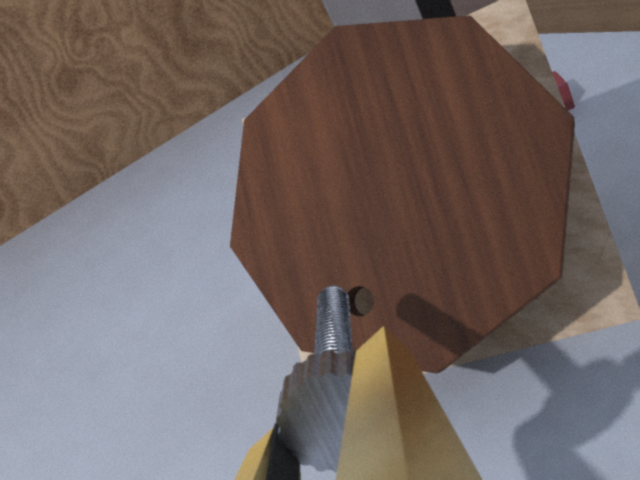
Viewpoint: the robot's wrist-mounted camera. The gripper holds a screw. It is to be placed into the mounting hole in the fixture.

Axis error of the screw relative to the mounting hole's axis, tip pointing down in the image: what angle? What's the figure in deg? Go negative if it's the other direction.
-23
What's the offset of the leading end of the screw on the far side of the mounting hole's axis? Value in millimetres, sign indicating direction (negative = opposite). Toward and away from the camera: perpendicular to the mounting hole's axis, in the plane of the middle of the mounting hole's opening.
-3
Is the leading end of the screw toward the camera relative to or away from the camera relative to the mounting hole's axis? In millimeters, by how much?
3 mm toward
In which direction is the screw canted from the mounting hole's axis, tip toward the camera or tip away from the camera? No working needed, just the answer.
away
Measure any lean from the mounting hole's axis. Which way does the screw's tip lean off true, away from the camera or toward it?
Away
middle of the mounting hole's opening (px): (359, 301)
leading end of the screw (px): (333, 299)
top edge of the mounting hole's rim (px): (359, 286)
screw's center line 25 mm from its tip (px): (333, 347)
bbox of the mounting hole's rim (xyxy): [345, 286, 373, 316]
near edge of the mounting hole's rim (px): (373, 301)
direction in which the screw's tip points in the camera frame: [0.00, -0.30, 0.95]
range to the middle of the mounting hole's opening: 17.6 cm
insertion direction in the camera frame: [0.40, 0.09, 0.91]
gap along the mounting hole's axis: 26 mm
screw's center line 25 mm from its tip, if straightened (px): (286, 299)
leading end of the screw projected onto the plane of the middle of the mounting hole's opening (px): (368, 299)
